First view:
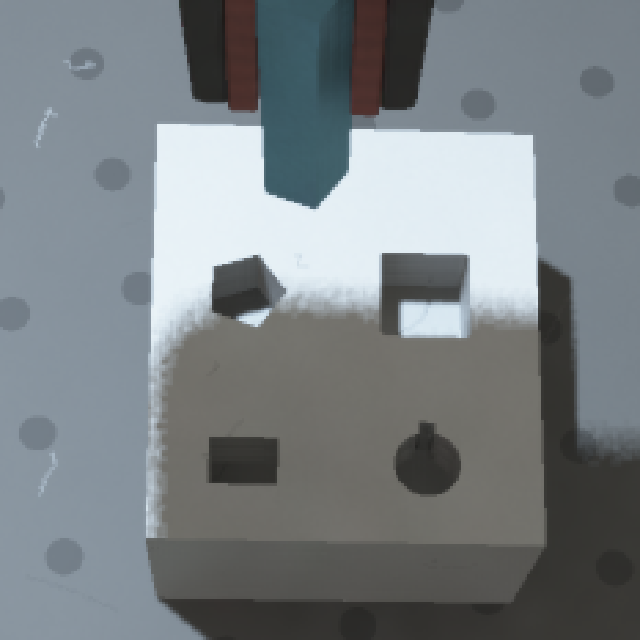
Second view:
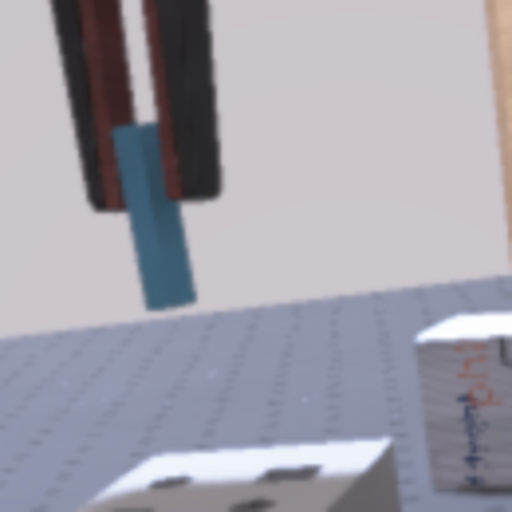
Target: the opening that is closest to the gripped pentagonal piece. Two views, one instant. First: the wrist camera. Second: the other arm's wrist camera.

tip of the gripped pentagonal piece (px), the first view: (302,169)
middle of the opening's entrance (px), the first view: (245,290)
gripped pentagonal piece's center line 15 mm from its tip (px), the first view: (302,75)
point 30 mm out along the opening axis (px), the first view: (246,142)
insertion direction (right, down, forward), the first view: [-0.05, 0.23, 0.97]
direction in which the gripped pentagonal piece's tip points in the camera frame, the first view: [-0.01, 0.23, 0.97]
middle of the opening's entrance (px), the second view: (171,481)
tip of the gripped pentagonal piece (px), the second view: (172,306)
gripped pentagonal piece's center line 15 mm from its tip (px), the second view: (154,210)
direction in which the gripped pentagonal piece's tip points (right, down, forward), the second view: [0.16, 0.97, 0.21]
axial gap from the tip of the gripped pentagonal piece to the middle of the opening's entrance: 28.2 mm
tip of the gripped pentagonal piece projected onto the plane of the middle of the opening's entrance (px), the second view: (198,482)
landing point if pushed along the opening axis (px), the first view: (293,304)
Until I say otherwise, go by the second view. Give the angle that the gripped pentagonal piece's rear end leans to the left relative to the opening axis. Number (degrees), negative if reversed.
2.0
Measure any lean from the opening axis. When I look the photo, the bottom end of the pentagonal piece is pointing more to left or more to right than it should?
right
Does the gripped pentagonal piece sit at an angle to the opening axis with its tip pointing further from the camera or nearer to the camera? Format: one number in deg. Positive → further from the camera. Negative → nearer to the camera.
-0.8
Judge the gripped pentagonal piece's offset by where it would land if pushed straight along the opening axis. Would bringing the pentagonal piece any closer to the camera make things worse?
Yes
